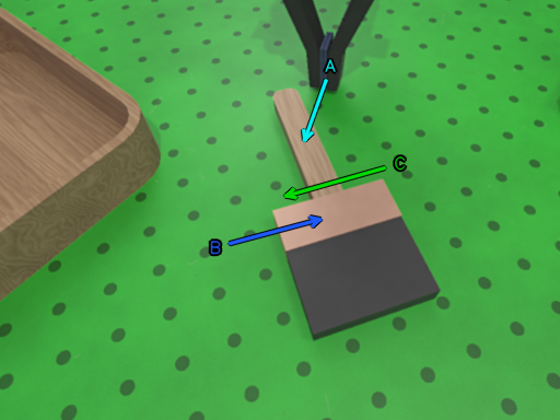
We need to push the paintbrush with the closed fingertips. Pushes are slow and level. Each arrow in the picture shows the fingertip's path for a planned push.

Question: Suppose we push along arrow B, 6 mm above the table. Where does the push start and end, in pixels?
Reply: From (229, 243) to (319, 219)

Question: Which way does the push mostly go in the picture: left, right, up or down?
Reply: right

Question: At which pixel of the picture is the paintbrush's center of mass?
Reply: (334, 213)

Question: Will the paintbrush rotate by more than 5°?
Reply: No
